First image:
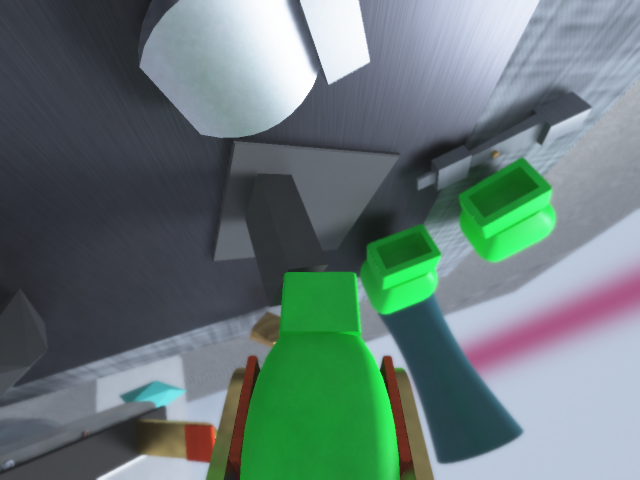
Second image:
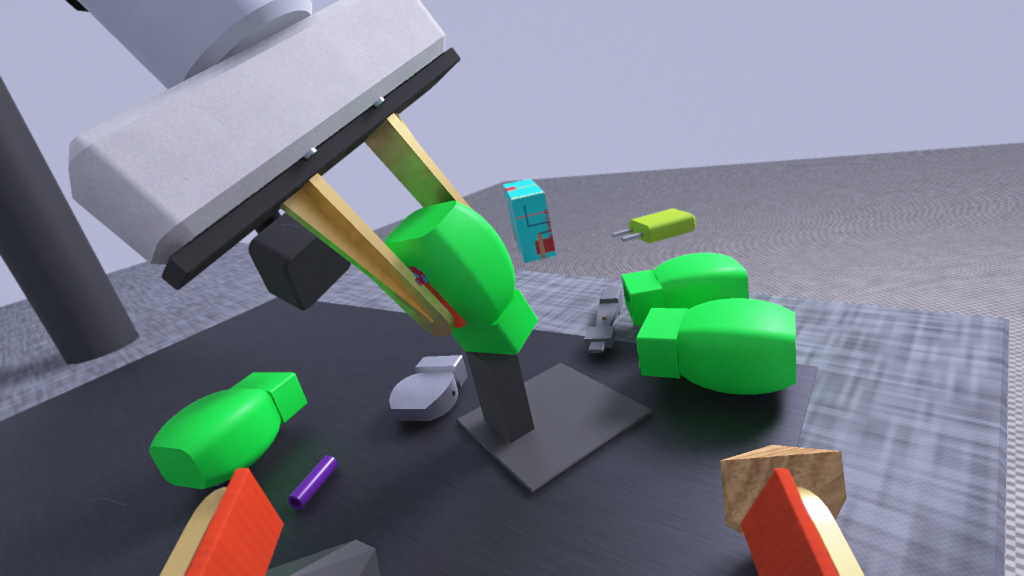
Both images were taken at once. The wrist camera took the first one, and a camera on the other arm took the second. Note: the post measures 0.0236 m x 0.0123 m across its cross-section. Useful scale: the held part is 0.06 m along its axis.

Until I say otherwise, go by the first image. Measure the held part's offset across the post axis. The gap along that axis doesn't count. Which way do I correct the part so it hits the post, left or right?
left

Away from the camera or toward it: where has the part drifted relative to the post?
Away from it

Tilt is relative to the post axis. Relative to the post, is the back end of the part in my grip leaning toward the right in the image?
No

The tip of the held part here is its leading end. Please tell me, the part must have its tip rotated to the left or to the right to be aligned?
To the left.

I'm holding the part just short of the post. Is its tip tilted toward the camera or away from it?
Away from the camera.

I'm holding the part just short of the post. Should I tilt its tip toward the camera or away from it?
Toward the camera.

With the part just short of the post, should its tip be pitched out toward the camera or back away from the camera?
Out toward the camera

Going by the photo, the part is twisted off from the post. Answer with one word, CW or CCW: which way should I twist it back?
CW
